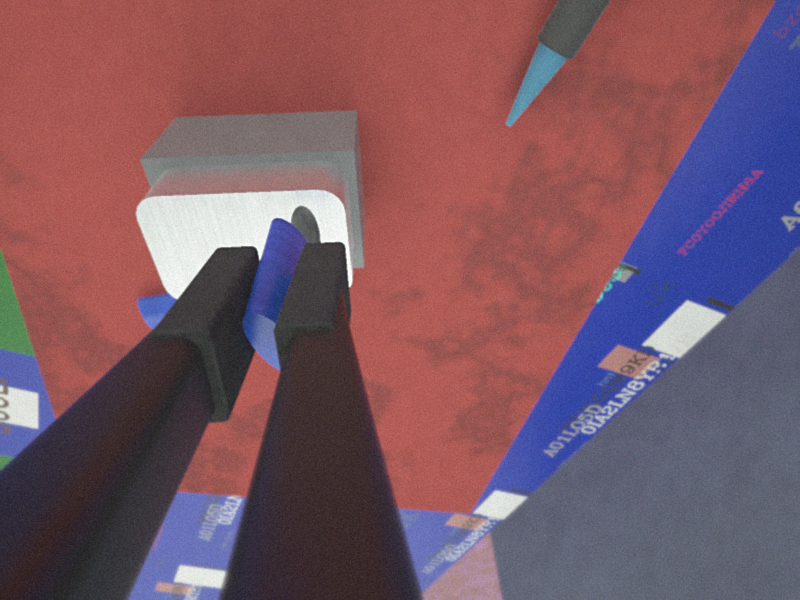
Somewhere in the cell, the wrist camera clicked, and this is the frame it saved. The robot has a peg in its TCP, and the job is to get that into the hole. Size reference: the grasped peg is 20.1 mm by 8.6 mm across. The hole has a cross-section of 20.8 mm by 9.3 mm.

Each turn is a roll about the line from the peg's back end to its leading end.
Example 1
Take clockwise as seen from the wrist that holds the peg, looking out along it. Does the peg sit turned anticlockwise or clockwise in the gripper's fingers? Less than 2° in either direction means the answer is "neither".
Anticlockwise
